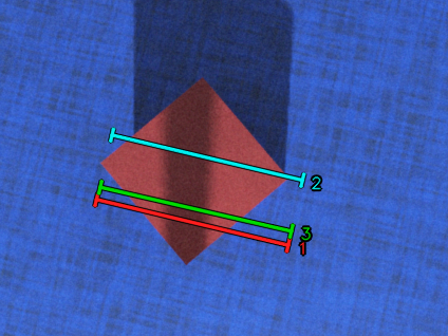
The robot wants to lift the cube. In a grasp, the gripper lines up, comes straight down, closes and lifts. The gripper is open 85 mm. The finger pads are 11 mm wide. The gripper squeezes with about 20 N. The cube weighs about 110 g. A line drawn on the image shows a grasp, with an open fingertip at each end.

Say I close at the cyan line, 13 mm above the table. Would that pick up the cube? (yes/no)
yes
